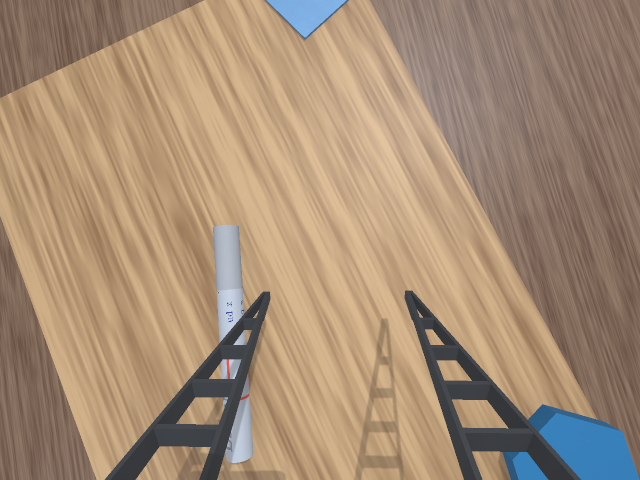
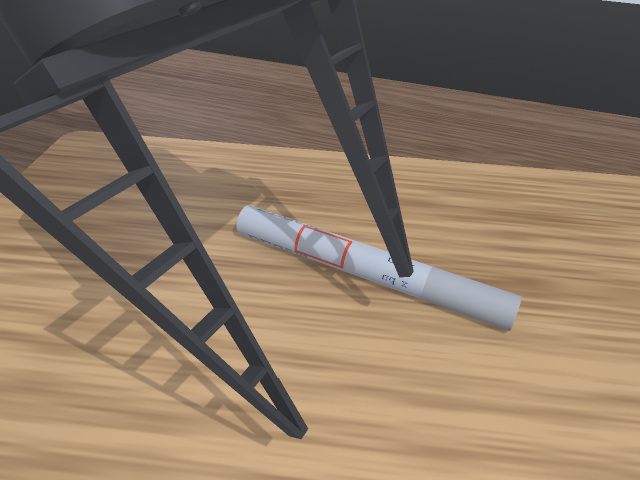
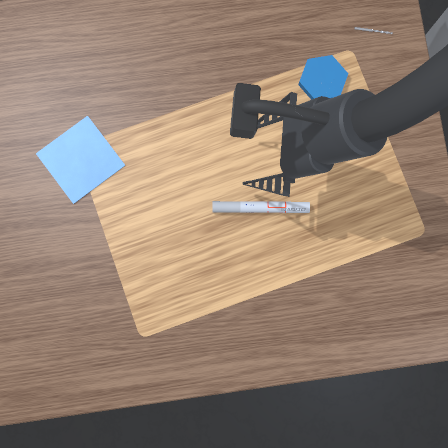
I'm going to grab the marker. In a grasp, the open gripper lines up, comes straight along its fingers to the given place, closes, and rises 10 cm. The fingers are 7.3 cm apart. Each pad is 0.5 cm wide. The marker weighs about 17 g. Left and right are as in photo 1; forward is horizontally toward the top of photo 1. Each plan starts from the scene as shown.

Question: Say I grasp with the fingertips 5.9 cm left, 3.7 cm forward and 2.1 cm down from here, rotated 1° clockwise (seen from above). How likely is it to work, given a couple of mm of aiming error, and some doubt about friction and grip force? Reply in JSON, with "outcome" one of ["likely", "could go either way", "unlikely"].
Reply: {"outcome": "unlikely"}

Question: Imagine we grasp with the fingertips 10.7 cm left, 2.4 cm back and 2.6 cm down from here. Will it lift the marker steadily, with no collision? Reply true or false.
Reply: false

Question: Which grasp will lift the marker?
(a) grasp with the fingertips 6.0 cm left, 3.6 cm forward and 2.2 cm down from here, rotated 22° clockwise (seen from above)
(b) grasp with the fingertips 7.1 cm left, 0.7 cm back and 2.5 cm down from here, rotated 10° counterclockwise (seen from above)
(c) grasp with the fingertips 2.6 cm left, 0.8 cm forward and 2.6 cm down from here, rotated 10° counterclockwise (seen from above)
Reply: (b)

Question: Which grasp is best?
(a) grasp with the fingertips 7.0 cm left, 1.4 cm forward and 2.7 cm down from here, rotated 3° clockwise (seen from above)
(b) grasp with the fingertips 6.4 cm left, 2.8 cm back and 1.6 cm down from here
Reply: (a)

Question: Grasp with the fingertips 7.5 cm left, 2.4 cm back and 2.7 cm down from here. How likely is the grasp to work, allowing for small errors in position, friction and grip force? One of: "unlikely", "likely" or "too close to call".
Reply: likely

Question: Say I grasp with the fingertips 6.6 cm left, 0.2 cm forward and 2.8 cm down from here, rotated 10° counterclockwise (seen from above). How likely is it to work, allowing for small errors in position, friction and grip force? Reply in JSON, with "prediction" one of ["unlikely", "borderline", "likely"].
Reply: {"prediction": "likely"}

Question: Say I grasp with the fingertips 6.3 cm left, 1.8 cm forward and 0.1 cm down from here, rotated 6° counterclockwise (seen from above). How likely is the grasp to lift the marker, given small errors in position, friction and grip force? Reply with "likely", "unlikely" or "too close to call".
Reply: unlikely
